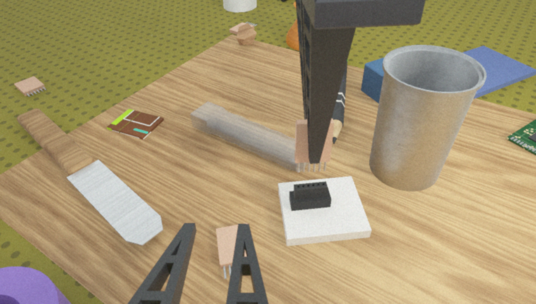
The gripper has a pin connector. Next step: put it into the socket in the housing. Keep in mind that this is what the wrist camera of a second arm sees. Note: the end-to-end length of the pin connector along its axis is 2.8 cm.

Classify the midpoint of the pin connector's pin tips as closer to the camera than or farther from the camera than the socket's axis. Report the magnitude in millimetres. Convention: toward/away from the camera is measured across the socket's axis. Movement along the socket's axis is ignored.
Closer, 3 mm
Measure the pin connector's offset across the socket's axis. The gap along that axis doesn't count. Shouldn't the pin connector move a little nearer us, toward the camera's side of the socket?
No
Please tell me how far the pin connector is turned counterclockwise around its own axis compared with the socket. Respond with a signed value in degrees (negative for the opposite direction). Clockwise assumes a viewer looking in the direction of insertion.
-2.4
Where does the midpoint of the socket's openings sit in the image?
(310, 185)
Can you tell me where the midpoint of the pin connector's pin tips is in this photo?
(311, 171)
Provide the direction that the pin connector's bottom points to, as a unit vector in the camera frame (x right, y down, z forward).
[0.01, 0.81, 0.58]
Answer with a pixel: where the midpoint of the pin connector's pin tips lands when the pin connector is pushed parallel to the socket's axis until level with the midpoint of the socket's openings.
(310, 189)
